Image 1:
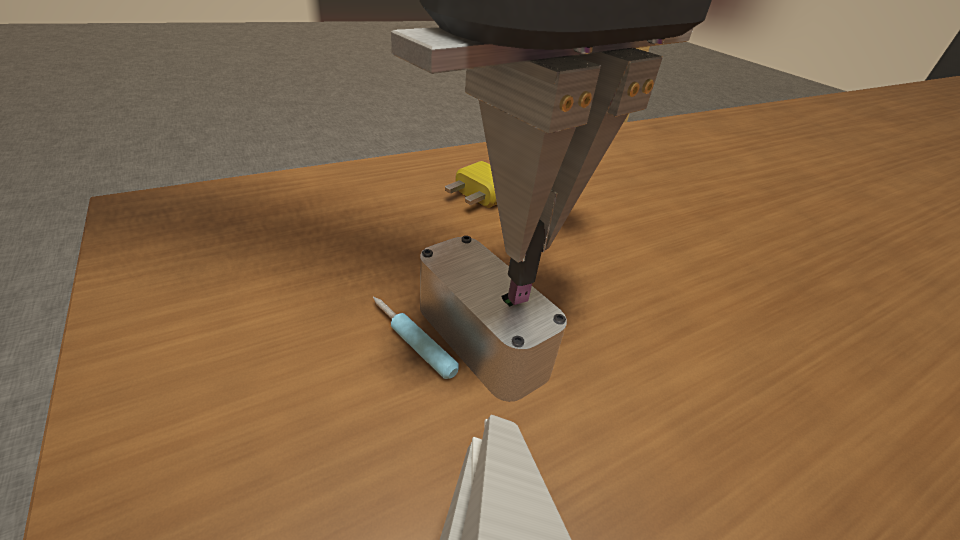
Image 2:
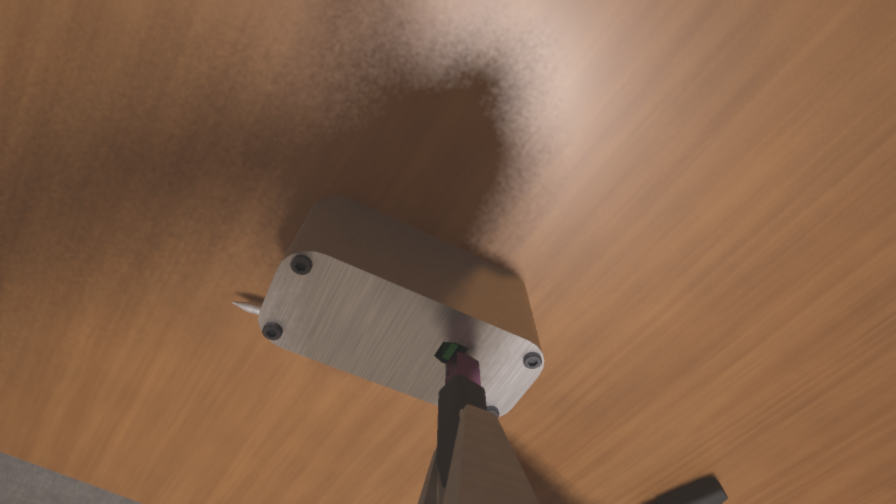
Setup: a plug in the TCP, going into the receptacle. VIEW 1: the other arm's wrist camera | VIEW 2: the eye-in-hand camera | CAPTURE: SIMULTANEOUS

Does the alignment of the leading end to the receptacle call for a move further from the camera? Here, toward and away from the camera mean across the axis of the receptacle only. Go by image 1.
yes
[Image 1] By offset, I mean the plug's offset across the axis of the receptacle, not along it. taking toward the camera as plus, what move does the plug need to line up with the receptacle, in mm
-2.4 mm
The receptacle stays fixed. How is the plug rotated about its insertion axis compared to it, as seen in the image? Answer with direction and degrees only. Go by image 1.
clockwise 9 degrees
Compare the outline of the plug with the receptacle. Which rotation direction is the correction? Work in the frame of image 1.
Counterclockwise
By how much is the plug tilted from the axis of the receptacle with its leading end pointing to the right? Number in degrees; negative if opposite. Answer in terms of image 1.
-1
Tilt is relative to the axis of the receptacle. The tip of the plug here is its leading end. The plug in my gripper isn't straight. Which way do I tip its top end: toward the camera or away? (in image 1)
Toward the camera.
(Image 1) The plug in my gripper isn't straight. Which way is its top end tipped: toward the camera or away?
Away from the camera.
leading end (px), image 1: [516, 298]
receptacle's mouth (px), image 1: [511, 298]
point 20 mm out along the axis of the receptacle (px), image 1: [517, 265]
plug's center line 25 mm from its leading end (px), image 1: [526, 254]
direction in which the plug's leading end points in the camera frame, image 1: [-0.11, 0.81, 0.58]
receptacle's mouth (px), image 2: [450, 353]
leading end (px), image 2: [460, 363]
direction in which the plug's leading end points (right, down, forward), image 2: [0.00, -0.44, 0.90]
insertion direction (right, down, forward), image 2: [0.00, -0.49, 0.87]
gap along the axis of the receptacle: 2.6 mm
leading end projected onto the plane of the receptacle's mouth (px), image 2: [460, 357]
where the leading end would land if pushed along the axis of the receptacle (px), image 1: [516, 302]
